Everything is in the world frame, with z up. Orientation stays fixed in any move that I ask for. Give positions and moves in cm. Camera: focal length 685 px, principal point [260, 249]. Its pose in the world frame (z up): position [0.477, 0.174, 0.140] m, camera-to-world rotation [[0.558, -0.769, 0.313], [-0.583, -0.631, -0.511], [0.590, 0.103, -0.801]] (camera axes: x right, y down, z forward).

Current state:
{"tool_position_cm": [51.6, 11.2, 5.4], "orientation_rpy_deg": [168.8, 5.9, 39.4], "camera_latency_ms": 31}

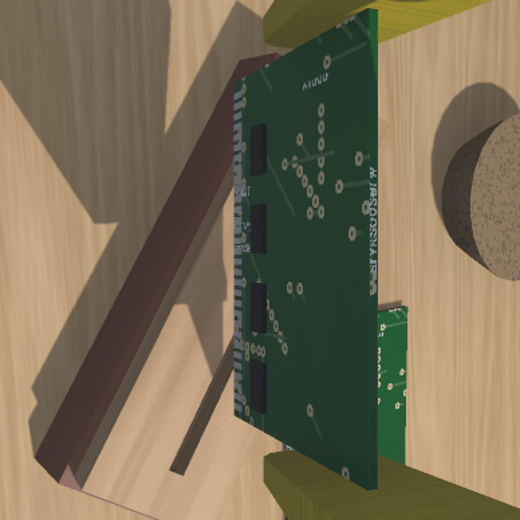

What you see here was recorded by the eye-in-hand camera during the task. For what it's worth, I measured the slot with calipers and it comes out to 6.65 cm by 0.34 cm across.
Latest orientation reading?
[168.8, 5.9, 39.4]
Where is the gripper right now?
[51.6, 11.2, 5.4]
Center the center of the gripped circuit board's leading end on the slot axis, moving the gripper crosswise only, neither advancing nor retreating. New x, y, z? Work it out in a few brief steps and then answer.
Now at [51.6, 11.2, 5.4]
Move by [-0.8, -1.3, 0.2]
x: 51.6 - 0.8 = 50.8
y: 11.2 - 1.3 = 9.9
z: 5.4 + 0.2 = 5.6
Final answer: [50.8, 9.9, 5.6]
